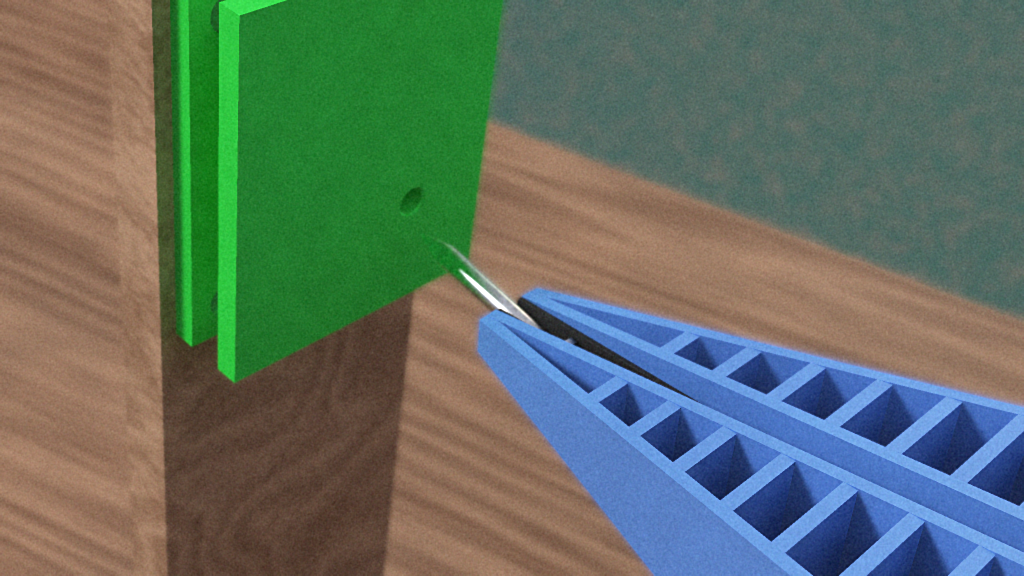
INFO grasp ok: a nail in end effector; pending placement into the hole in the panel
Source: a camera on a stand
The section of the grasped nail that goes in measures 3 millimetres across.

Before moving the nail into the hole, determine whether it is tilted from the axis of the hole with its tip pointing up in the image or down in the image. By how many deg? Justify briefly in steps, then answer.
Tip at (422, 234)
10 mm back along its center line: (472, 279)
If it were straight, that would be at (475, 271)
The difference has a component of 8.5 px down in the image
At about 7.68 px/mm, that's 8.5 / 7.68 = 1.1 mm
Its tail end leans asin(1.1 / 10) = 6° that way, so its tip points up in the image
=> 6° up
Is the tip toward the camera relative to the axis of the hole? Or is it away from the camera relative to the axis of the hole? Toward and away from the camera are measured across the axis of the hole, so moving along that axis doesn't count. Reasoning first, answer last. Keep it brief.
Tip at (422, 234), hole at (412, 201)
Gap along the axis ≈ 6.0 mm
Pushed straight in, it lands at (391, 212)
Its miss has a component of 10.6 px toward the camera
Scale that way ≈ 4.22 px/mm
Offset = 10.6 / 4.22 = 2.5 mm
=> Toward
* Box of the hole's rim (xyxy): [401, 188, 422, 214]
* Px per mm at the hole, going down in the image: 7.3
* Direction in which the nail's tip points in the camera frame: [-0.68, -0.61, 0.40]
